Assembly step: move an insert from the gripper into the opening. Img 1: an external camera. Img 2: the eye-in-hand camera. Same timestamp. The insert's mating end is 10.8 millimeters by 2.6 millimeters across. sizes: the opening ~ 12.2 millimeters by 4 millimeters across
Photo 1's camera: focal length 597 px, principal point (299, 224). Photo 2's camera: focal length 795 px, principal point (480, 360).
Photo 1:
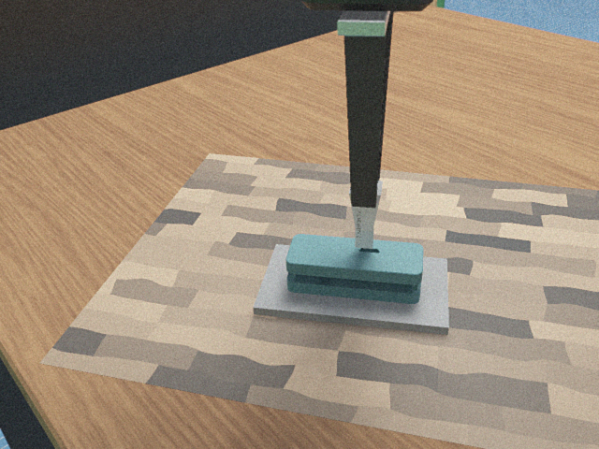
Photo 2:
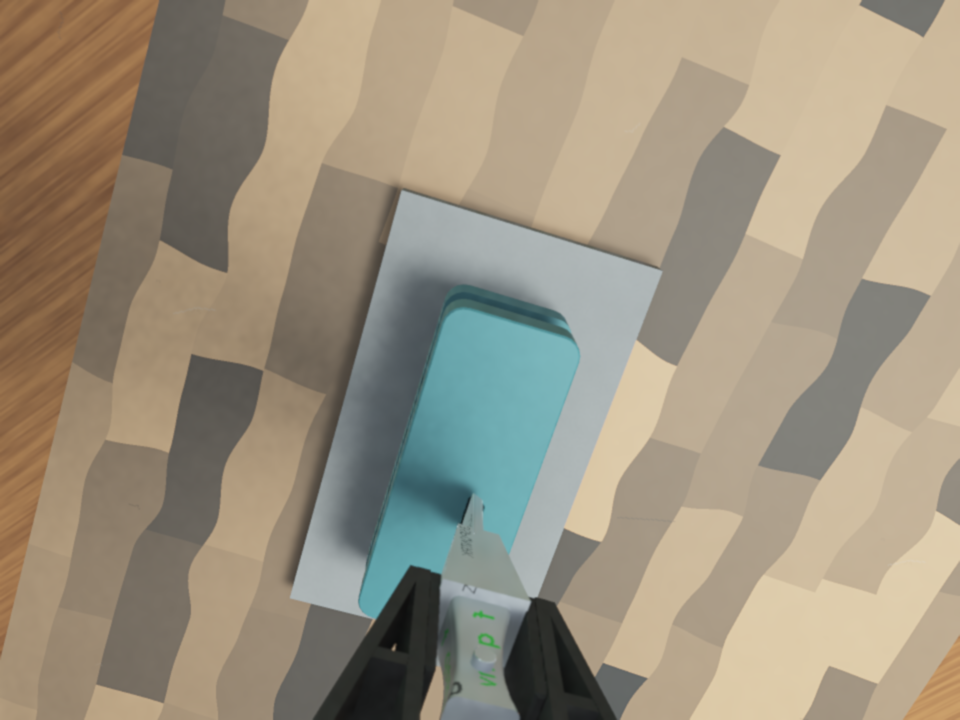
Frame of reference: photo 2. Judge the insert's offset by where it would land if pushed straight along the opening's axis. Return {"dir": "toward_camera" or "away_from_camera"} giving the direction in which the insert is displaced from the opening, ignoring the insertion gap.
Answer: {"dir": "toward_camera"}

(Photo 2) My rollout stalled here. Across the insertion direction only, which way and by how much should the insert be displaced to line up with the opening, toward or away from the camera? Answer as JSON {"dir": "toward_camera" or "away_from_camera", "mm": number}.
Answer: {"dir": "away_from_camera", "mm": 3}
